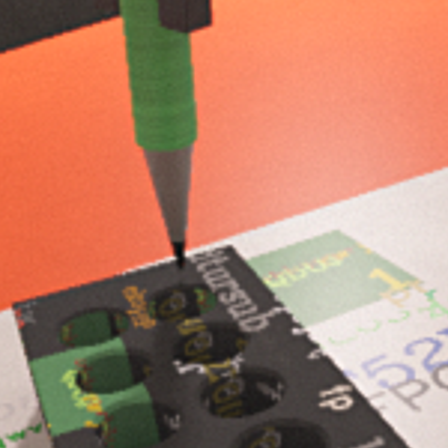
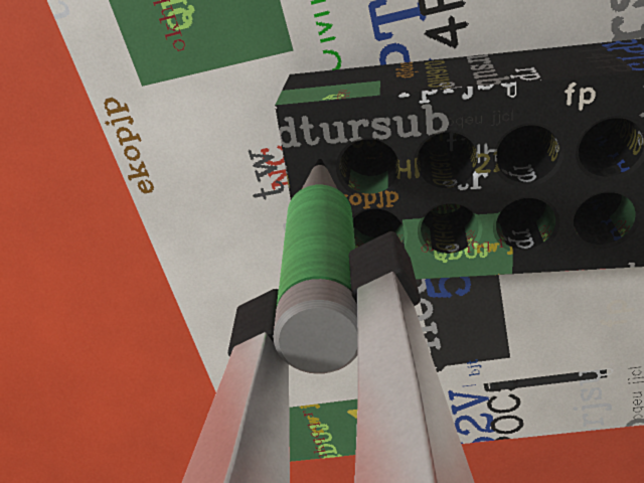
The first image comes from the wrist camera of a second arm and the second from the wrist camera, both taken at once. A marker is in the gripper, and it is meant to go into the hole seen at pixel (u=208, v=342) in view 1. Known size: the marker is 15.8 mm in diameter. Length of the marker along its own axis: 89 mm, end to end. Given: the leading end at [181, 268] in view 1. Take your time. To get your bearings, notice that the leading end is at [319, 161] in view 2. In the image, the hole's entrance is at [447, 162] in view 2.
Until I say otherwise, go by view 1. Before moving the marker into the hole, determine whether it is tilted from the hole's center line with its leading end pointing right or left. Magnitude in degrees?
left, 3.2°

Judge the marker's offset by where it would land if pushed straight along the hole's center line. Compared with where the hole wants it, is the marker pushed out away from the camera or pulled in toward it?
Pushed out

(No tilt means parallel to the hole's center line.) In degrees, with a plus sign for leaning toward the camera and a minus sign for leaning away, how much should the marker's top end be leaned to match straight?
-5.0°

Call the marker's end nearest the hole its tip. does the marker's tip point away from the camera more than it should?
yes

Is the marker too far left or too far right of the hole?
left

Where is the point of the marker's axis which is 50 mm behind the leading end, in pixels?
[162, 87]

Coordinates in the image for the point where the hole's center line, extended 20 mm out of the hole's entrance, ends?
[194, 264]

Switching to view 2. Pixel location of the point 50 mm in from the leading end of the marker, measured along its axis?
[319, 239]

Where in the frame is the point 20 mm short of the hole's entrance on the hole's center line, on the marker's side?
[453, 192]

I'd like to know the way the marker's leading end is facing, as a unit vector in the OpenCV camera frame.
[0.00, -0.46, 0.89]

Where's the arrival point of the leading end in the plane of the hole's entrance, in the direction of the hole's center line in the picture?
[320, 158]

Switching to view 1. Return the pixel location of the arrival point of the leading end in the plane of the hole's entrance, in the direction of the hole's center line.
[182, 275]

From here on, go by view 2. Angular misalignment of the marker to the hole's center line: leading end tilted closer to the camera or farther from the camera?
farther

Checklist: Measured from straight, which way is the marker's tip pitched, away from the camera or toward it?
The tip is pitched 2.7° away from the camera.
